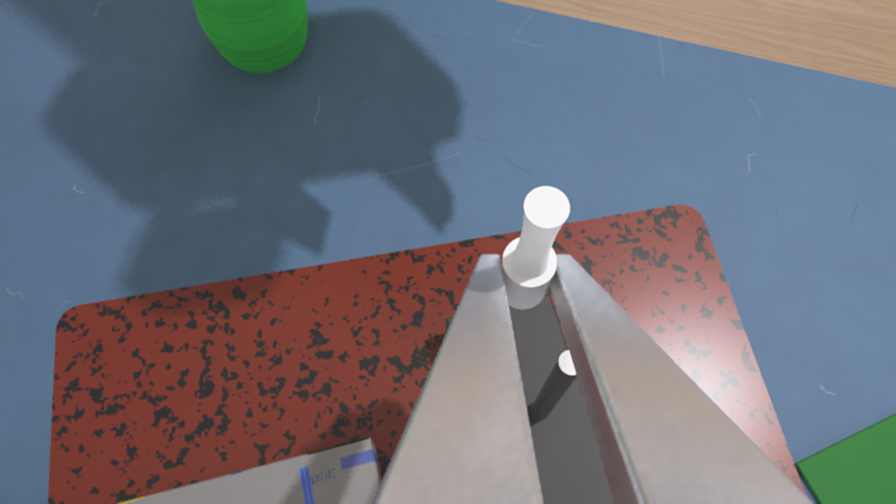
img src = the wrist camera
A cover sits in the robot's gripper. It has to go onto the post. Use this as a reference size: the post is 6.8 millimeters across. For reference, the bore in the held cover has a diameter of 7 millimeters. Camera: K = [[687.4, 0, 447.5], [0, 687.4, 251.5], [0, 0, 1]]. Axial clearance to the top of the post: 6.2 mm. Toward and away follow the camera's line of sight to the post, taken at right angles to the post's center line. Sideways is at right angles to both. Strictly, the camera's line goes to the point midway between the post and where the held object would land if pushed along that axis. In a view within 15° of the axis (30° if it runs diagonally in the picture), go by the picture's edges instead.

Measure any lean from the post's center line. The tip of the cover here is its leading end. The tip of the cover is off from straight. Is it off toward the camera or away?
away

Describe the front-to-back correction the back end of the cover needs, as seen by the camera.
Leaning away from the camera

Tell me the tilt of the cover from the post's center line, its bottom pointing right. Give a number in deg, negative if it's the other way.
-1

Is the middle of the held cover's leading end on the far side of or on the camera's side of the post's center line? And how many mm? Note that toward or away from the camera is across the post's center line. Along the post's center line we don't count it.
12 mm to the far side

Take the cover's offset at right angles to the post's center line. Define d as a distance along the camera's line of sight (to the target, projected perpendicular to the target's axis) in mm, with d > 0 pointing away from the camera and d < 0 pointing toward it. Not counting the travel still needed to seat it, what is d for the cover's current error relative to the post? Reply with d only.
12
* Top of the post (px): [571, 362]
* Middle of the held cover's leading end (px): [521, 286]
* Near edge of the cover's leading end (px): [512, 307]
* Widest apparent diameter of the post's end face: 26 px
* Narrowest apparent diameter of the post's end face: 24 px
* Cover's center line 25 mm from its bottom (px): [532, 253]
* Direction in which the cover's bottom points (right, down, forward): [0.00, 0.36, 0.93]
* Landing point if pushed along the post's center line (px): [519, 294]
